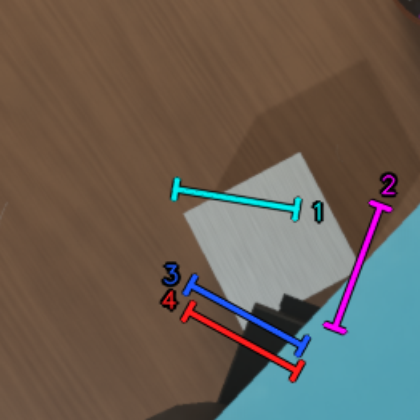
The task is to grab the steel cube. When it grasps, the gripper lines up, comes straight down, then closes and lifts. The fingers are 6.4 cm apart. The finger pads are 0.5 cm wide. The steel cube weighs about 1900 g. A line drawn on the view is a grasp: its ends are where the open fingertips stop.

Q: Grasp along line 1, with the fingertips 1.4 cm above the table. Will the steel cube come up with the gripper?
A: No
